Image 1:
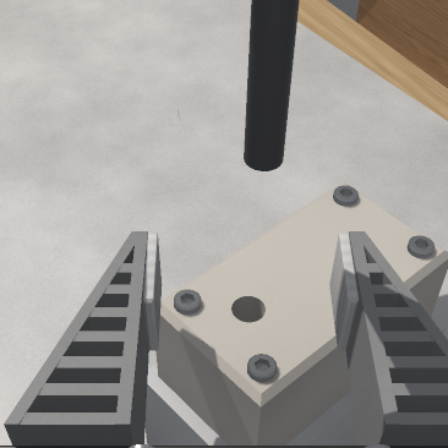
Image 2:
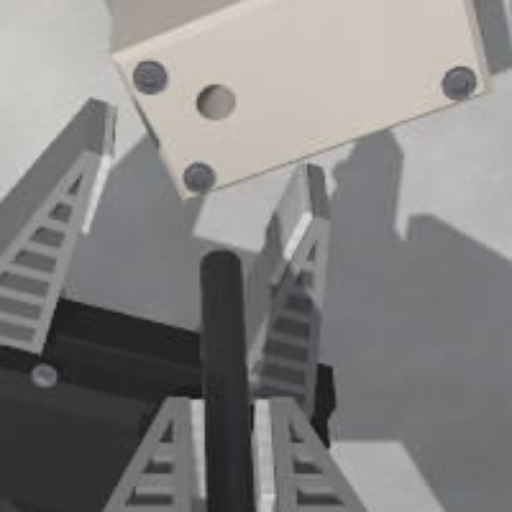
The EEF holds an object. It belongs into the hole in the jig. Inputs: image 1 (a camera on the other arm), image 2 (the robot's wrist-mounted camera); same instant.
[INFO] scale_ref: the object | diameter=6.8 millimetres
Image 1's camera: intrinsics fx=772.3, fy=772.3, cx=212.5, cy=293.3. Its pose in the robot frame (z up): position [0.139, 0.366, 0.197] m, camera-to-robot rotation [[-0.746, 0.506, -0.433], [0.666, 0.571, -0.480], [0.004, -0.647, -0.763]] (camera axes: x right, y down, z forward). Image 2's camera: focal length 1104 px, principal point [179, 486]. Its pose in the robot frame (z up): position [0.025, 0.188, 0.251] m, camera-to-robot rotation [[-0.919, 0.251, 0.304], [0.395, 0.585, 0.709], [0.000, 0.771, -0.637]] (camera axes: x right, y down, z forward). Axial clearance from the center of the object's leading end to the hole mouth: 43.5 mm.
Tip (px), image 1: [263, 158]
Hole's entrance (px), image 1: [248, 309]
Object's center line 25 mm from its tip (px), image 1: [273, 24]
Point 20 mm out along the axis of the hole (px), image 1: [252, 244]
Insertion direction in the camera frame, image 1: [0.00, 0.65, 0.76]
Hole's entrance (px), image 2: [216, 102]
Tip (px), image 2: [221, 266]
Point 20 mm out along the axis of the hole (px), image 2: [218, 166]
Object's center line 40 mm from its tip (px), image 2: [227, 456]
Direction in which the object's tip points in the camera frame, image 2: [0.00, -0.78, 0.63]
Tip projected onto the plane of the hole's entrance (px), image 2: [215, 114]
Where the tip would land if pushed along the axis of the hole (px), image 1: [252, 317]
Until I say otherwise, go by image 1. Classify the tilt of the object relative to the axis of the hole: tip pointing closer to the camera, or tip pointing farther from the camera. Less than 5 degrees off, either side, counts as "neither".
neither
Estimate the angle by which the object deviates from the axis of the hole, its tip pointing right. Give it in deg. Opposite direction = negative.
0
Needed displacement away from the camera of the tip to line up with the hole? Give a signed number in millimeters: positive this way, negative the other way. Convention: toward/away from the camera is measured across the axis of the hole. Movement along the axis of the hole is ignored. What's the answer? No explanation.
+2.3
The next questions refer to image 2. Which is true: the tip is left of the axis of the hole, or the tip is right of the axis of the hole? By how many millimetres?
Left, 0.2 mm
